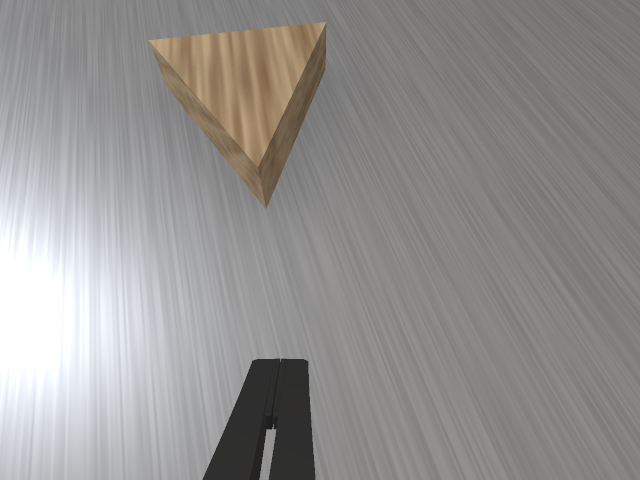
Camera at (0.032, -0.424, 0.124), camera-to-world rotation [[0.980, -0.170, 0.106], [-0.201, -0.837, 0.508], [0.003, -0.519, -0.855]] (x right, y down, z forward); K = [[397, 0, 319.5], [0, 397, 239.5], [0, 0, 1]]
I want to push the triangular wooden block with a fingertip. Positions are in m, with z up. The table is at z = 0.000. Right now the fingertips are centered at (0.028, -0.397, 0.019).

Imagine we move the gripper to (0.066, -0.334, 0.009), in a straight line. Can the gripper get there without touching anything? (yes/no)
yes

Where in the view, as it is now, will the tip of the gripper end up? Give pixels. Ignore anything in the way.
(359, 180)

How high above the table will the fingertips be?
0.009 m

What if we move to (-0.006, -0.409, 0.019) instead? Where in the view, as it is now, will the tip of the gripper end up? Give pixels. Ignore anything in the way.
(147, 445)

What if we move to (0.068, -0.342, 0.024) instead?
(376, 168)

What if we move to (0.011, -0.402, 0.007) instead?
(228, 404)

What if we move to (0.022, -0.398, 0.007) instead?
(264, 381)
